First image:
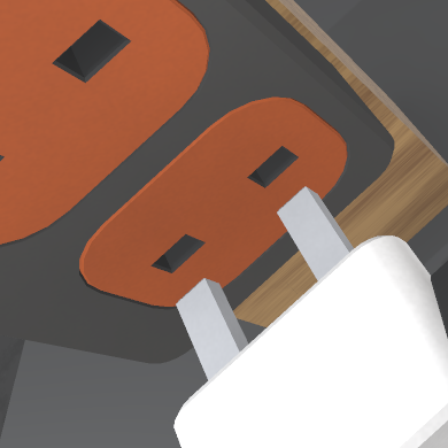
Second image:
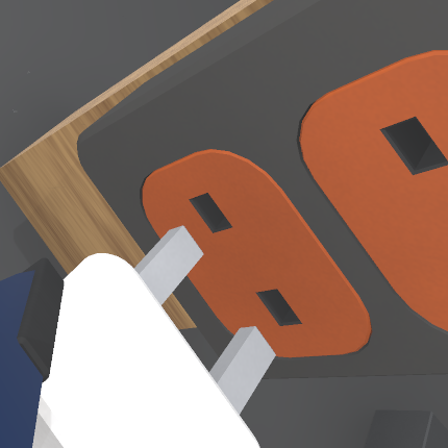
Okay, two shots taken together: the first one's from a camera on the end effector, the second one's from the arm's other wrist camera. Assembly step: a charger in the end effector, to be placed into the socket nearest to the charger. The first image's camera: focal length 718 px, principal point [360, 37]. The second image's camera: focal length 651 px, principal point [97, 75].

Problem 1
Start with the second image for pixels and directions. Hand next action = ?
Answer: It's lined up and straight, so slide it straight in.
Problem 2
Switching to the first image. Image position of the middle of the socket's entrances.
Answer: [226, 210]
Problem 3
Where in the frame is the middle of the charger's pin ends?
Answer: [246, 246]
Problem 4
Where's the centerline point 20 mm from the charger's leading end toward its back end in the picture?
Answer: [302, 349]
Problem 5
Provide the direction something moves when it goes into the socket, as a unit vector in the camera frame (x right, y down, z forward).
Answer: [-0.52, -0.56, 0.64]
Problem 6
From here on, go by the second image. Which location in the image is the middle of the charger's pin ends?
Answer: [223, 289]
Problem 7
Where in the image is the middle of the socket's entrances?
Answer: [244, 260]
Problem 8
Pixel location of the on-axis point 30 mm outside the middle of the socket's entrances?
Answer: [154, 379]
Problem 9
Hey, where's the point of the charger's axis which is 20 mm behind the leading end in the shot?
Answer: [161, 371]
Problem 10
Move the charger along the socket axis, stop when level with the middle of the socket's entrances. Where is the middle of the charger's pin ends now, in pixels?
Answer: [245, 261]
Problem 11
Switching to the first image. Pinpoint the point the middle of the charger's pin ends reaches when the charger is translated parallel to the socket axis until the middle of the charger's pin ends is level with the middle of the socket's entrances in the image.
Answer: [226, 210]
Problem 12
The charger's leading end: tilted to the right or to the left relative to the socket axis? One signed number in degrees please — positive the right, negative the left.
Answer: 0
